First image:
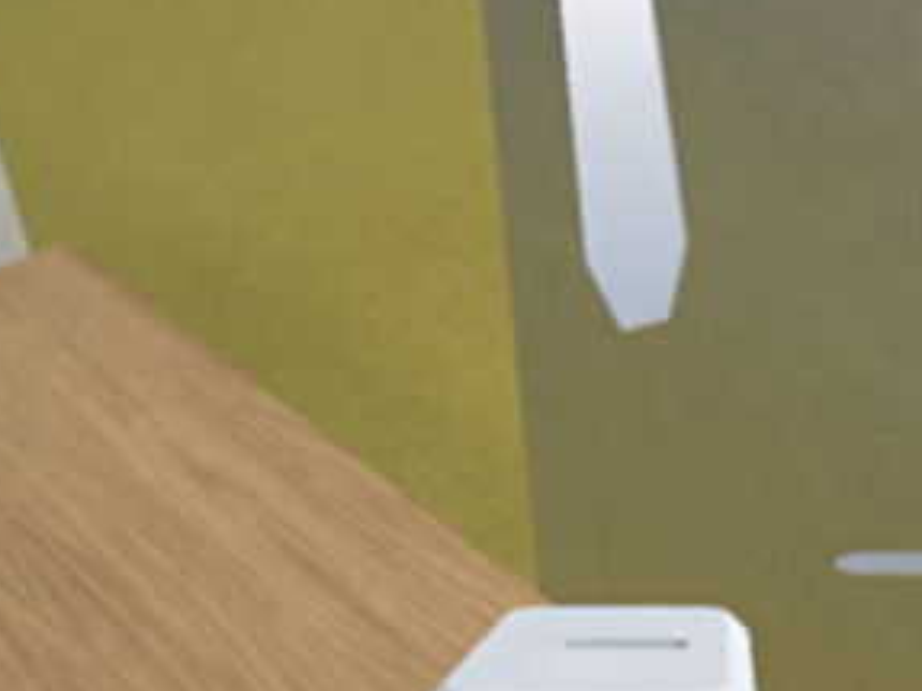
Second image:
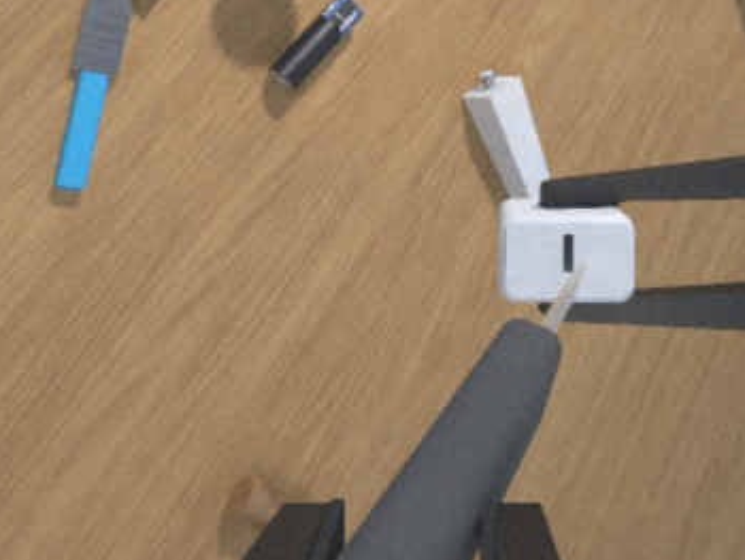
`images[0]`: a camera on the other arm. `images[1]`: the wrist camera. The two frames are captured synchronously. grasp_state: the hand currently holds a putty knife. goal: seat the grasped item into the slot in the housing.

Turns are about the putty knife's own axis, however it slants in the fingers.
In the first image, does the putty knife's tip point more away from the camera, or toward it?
toward
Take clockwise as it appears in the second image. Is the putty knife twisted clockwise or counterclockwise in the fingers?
clockwise
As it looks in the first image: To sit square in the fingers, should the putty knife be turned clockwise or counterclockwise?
clockwise
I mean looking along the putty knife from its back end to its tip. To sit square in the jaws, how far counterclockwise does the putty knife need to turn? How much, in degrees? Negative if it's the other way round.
+15
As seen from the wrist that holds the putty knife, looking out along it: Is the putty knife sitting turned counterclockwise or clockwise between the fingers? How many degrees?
clockwise, 15 deg
